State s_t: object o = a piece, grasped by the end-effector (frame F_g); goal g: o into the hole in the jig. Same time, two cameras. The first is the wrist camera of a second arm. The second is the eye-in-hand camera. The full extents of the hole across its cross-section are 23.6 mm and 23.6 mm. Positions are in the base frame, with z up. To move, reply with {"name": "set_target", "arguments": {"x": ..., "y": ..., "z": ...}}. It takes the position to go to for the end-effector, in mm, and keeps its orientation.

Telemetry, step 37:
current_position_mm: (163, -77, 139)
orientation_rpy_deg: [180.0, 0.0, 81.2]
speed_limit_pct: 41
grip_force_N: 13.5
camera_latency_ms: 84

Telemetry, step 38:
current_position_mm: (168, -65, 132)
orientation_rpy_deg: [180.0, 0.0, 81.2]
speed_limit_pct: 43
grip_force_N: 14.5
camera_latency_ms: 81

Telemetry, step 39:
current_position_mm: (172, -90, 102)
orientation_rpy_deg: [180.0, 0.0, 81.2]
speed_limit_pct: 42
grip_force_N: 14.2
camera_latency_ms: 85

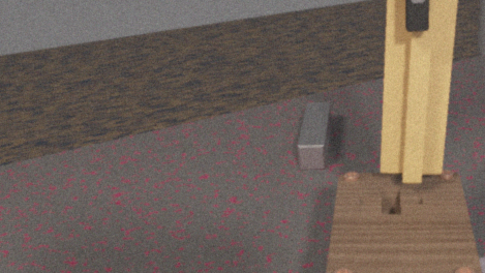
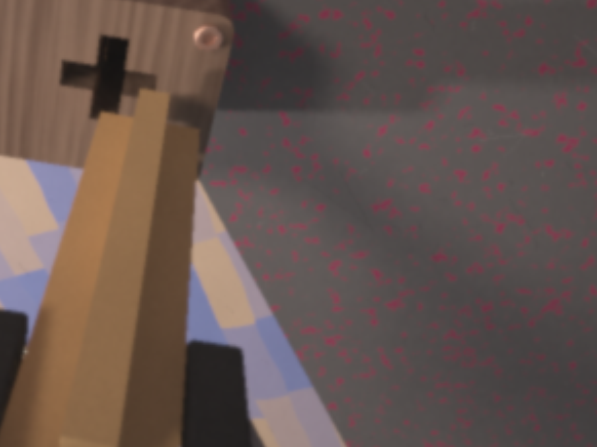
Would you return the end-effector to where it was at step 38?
{"name": "set_target", "arguments": {"x": 168, "y": -65, "z": 132}}
